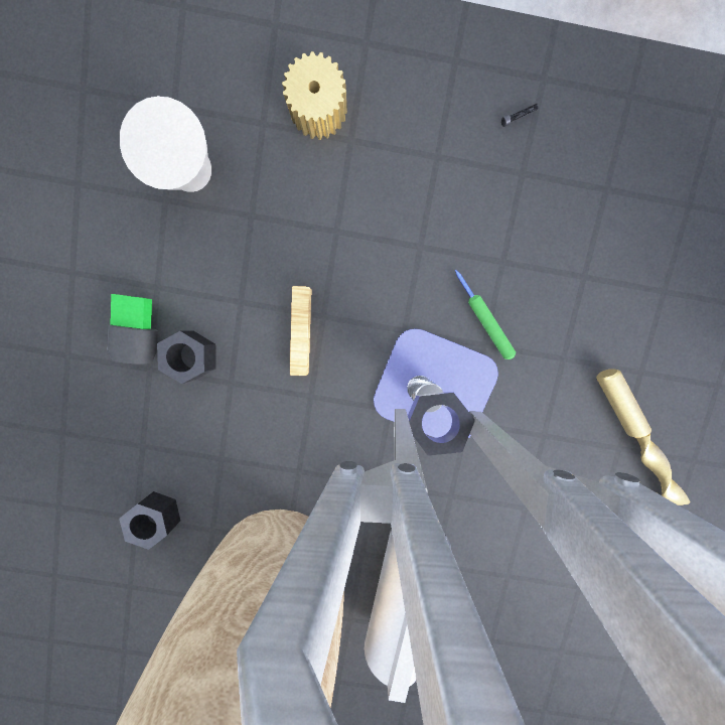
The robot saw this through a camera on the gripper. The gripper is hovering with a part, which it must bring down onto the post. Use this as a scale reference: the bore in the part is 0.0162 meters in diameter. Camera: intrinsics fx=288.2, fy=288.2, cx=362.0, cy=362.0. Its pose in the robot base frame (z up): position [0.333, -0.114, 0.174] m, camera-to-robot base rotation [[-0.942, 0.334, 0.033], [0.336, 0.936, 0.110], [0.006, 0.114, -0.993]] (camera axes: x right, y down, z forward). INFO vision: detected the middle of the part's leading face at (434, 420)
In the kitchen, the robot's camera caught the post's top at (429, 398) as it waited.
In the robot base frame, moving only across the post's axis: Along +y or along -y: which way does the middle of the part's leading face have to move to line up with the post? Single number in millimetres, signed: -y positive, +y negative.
7.6
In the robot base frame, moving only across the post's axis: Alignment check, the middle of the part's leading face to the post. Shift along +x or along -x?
-x
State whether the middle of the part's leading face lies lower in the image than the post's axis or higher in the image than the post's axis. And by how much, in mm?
8.1 mm lower
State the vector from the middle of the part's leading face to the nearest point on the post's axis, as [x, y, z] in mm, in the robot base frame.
[-2.8, -7.6, 0.0]
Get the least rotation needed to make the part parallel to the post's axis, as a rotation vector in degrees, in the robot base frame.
[-12, 0, 0]
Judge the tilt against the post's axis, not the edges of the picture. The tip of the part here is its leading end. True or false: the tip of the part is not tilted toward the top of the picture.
True
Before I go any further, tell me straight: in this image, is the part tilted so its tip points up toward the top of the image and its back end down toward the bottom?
No
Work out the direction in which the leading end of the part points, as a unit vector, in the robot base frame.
[0.01, 0.21, -0.98]
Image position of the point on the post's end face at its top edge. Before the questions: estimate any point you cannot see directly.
(430, 384)
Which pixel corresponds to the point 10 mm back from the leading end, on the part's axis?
(439, 422)
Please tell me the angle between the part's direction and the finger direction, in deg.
13.9
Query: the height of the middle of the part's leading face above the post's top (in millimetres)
11.3
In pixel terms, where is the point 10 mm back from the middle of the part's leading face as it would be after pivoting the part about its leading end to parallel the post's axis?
(440, 427)
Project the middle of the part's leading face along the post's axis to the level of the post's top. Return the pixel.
(429, 413)
